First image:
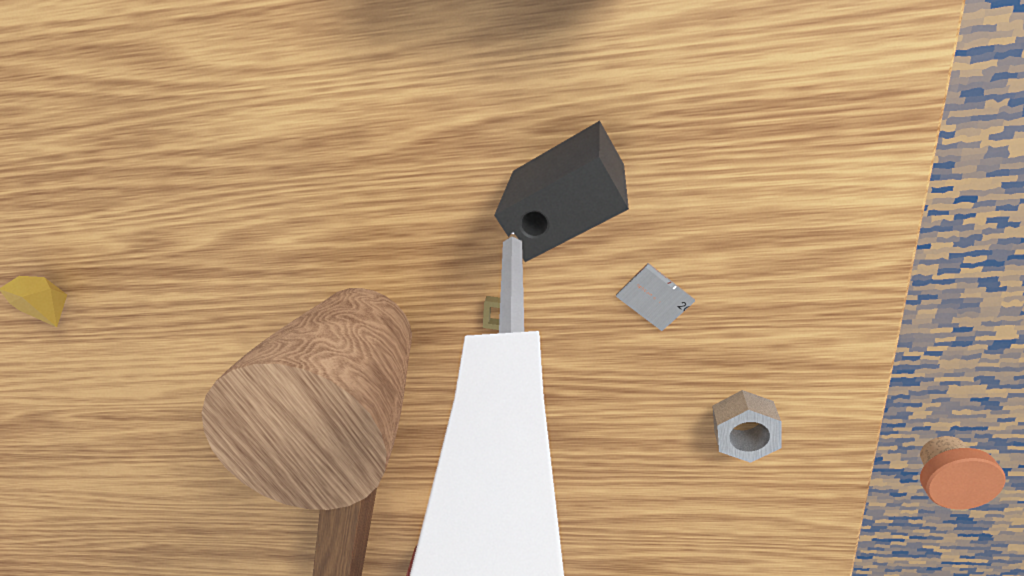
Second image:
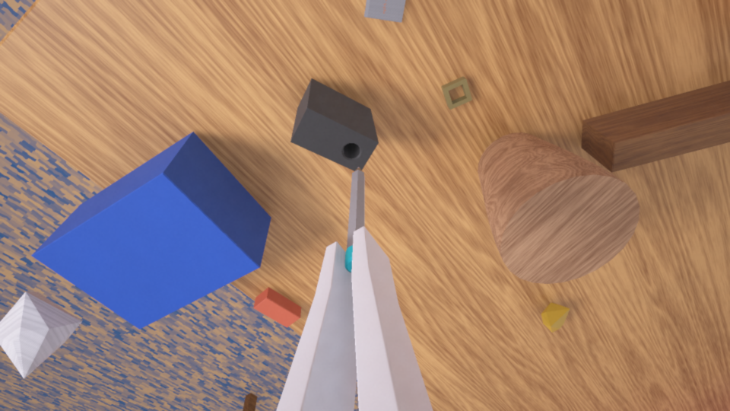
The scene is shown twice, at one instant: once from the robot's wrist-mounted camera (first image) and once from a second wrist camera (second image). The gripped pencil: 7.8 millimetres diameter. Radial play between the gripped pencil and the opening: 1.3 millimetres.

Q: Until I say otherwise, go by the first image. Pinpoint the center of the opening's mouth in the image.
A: (534, 224)

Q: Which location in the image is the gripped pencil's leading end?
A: (512, 233)

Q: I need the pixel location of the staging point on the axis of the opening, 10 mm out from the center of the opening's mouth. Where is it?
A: (531, 234)

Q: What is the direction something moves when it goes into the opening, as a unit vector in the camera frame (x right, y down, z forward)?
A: [0.13, -0.47, 0.87]

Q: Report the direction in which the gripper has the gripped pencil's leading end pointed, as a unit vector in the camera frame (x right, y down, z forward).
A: [0.00, -0.47, 0.88]

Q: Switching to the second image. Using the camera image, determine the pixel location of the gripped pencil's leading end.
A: (358, 167)

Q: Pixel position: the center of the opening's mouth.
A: (351, 151)

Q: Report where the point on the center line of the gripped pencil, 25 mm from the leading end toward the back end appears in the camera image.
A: (358, 185)

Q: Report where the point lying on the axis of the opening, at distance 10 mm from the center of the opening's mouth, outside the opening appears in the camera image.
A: (352, 159)

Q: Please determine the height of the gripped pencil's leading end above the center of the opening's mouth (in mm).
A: 9 mm

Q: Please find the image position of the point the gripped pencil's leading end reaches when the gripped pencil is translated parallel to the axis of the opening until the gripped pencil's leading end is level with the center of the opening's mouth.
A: (357, 160)

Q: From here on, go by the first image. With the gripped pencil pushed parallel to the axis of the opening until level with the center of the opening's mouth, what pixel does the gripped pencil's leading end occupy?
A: (515, 224)

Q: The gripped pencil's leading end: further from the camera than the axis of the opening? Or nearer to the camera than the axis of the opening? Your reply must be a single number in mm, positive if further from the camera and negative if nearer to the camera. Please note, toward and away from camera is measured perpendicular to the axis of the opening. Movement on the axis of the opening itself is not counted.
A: 2

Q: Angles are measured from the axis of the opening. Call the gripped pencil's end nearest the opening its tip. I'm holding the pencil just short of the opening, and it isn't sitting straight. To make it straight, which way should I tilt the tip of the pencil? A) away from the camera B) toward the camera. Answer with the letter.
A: B

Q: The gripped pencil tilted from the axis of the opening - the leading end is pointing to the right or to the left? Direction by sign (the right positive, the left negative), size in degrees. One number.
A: -7

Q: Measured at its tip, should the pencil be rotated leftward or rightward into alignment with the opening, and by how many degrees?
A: Rightward, 7°
